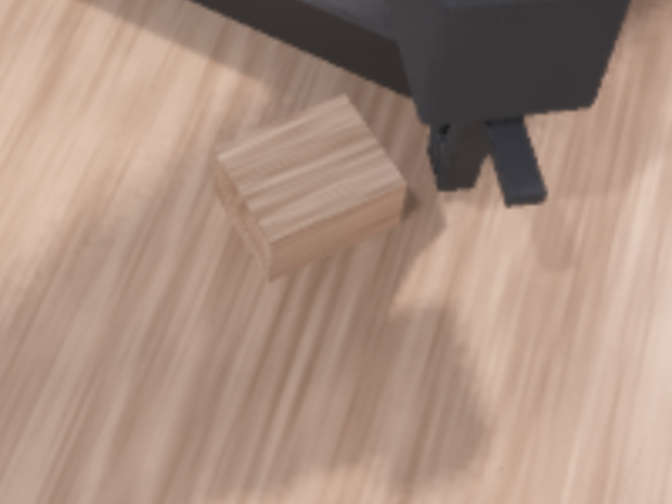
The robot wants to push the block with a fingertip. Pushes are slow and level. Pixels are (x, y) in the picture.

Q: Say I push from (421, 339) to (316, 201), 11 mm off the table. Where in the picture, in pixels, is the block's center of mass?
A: (307, 186)

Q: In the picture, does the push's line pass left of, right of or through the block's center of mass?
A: Through it

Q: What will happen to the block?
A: It slides along with almost no turn.
